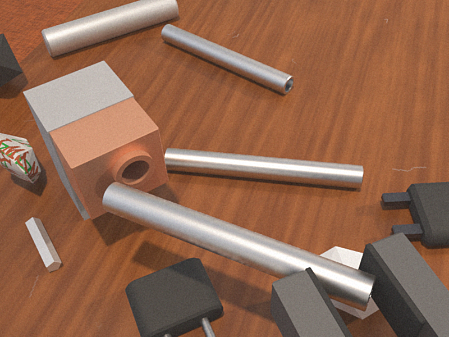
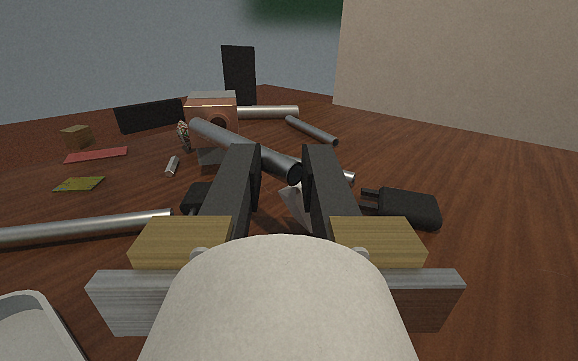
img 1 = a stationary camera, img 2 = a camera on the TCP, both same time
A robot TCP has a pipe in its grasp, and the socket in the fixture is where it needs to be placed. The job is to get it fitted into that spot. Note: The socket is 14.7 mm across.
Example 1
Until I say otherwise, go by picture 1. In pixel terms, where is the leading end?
(112, 196)

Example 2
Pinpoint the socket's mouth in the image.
(135, 172)

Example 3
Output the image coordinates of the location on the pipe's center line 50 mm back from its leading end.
(209, 233)

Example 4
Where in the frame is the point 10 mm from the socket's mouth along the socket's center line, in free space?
(145, 185)

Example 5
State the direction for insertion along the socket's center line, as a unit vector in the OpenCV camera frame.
[-0.55, -0.60, 0.58]

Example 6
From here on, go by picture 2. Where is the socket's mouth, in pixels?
(218, 125)

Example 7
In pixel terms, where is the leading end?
(196, 125)

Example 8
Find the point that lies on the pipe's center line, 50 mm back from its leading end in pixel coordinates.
(228, 141)

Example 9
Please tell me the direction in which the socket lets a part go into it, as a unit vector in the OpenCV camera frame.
[-0.22, -0.50, 0.84]

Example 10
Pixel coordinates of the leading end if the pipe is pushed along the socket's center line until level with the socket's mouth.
(198, 121)

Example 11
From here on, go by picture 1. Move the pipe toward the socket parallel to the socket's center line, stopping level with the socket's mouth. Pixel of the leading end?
(102, 182)

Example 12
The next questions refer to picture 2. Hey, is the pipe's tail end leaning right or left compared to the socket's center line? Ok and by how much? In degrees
right, 28.3 degrees

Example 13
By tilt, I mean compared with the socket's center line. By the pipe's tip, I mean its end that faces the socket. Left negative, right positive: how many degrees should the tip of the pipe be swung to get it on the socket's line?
28.3°

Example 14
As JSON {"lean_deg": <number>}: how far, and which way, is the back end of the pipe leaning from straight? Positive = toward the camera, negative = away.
{"lean_deg": 11.8}

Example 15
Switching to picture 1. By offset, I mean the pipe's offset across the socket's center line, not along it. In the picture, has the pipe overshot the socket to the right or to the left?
It has overshot to the left.

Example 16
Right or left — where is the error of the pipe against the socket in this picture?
Left

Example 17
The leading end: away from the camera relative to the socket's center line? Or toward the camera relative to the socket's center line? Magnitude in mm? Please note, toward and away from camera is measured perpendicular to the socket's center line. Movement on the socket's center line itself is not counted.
toward, 7.2 mm

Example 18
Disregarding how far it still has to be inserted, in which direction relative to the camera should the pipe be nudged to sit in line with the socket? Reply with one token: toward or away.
away
